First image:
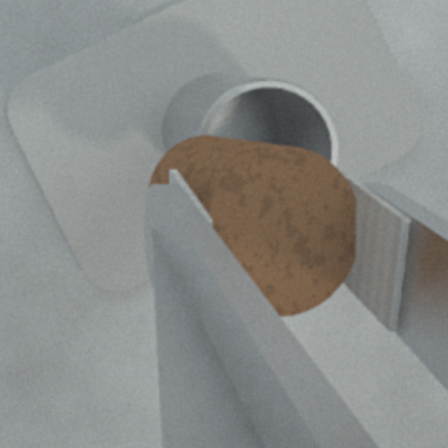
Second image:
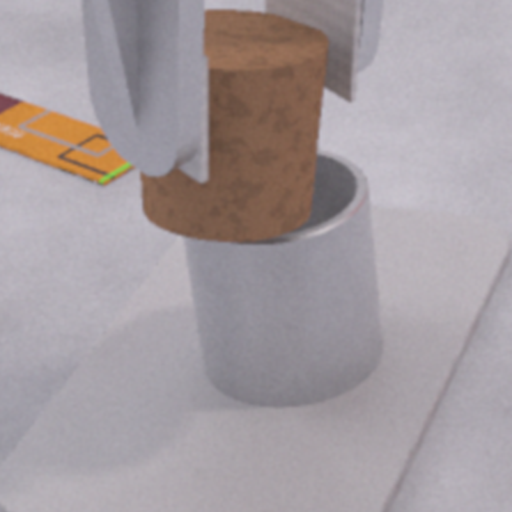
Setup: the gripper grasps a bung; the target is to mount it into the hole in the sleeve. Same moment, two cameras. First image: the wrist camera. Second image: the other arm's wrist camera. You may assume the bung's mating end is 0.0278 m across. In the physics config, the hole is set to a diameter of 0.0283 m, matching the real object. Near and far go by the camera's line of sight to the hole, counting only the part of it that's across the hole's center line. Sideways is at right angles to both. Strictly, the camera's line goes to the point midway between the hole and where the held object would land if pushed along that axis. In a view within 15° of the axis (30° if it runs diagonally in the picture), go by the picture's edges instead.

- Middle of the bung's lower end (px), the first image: (205,196)
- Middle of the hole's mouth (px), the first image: (268,149)
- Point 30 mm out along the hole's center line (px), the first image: (336,175)
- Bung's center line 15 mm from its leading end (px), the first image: (244,213)
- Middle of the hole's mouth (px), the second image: (273,192)
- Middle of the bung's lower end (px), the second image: (226,207)
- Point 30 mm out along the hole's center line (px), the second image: (252,29)
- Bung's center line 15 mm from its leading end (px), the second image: (228,117)
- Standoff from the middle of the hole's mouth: 8 mm
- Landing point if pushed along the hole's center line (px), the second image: (233,251)
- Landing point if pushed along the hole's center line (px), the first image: (194,188)

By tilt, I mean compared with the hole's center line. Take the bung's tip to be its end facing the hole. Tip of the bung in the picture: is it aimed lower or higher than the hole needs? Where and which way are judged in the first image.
lower

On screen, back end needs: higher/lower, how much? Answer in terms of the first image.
Lower, 5.2°

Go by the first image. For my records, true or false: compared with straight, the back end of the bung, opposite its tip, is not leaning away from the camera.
False

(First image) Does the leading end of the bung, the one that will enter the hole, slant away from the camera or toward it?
toward

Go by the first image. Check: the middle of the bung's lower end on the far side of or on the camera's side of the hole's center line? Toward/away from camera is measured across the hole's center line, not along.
Camera's side

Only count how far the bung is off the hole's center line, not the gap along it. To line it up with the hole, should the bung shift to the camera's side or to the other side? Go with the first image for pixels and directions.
the other side

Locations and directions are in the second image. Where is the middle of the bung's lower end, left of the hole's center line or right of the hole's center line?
Left

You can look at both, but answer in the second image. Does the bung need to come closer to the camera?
No.

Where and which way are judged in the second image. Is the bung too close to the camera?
Yes.
